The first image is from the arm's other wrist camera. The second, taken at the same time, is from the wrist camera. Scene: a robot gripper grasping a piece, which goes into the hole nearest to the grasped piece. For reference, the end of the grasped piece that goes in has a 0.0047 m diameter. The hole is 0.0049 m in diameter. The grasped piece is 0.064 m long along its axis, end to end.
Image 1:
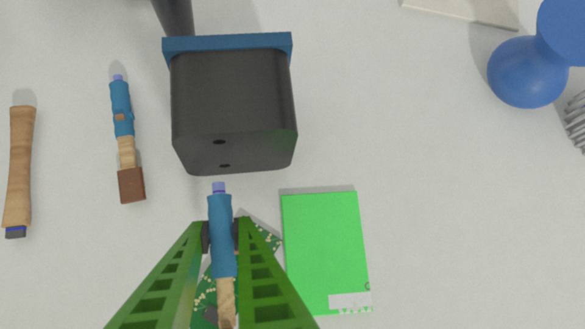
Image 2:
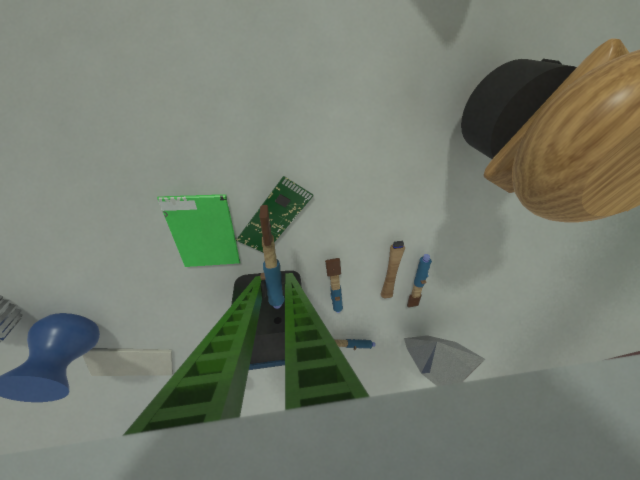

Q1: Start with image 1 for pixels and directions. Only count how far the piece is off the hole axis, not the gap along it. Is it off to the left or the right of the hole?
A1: left

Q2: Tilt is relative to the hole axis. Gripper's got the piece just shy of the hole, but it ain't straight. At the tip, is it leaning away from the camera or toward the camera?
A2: Toward

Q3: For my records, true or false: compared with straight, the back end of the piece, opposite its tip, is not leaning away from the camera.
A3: False
